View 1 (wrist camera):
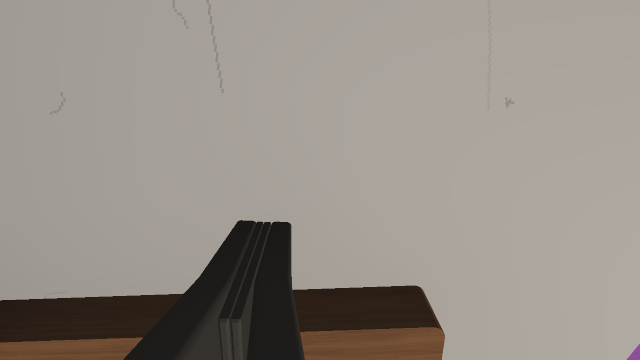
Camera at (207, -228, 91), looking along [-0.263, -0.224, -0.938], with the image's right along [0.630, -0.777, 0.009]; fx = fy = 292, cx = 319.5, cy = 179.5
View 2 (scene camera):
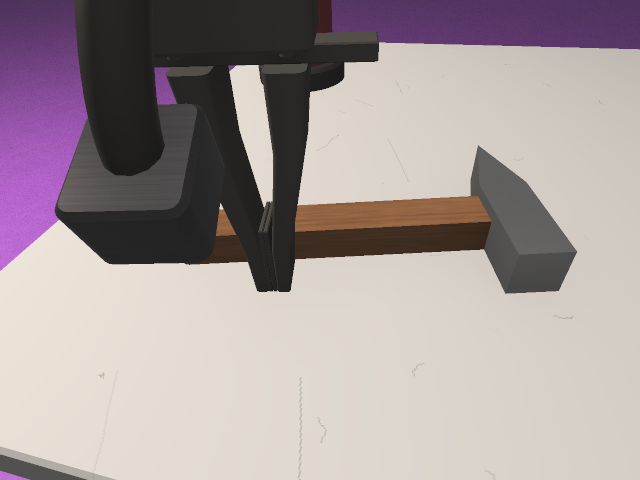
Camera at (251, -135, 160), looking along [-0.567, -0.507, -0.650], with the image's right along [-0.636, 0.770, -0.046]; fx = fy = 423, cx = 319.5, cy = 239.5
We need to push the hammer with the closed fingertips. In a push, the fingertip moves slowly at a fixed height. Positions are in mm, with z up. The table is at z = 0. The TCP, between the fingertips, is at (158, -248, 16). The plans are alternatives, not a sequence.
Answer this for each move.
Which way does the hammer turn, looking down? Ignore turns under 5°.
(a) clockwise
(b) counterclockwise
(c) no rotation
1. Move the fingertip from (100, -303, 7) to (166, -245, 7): b
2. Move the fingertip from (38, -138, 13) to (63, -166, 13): a
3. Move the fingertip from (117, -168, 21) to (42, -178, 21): b
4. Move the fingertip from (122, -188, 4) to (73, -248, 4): a
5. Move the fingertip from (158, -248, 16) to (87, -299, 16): a
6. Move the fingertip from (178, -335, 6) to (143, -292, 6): c
